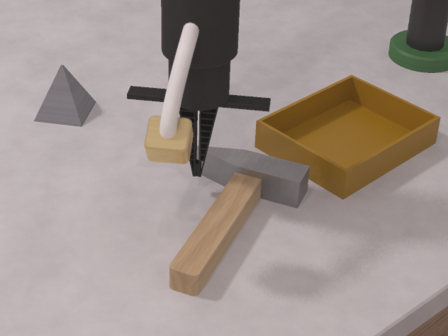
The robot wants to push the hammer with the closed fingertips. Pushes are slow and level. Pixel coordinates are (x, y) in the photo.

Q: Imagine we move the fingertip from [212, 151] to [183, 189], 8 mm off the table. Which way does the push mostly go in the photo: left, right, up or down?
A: down

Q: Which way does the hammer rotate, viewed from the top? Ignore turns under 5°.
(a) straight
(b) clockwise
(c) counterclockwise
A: c
